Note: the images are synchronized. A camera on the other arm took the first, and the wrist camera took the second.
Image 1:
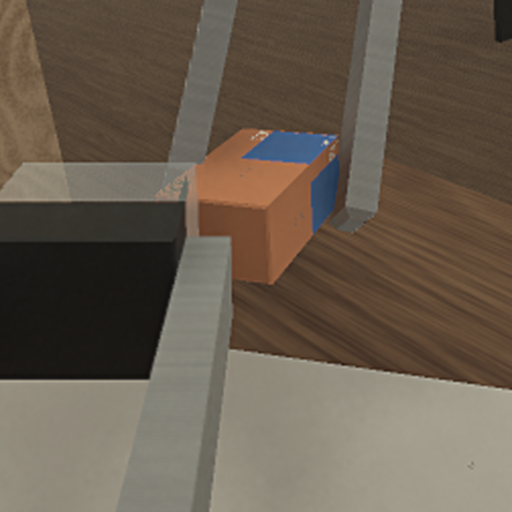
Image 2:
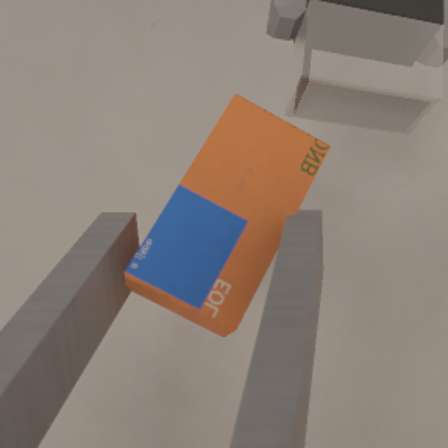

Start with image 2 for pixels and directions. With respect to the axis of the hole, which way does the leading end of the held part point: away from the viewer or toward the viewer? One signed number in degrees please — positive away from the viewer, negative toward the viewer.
4.5
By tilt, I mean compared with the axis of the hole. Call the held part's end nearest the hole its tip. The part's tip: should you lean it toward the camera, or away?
toward
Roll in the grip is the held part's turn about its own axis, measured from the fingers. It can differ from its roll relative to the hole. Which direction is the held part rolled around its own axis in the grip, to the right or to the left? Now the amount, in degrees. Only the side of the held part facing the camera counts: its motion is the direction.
19.1° right
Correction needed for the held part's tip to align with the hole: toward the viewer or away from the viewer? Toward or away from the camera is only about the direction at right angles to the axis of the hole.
toward
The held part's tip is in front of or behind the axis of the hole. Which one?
behind
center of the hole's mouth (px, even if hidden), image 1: [113, 222]
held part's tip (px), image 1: [212, 239]
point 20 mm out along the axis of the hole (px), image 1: [134, 176]
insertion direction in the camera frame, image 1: [0.00, 0.26, -0.97]
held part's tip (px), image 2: [277, 131]
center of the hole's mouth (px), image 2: [359, 108]
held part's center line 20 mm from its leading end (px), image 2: [225, 222]
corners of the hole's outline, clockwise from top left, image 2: [308, 81], [431, 102], [404, 132], [293, 115]
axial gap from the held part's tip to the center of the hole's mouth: 5.1 mm
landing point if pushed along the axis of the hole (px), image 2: [280, 106]
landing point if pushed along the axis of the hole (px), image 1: [209, 253]
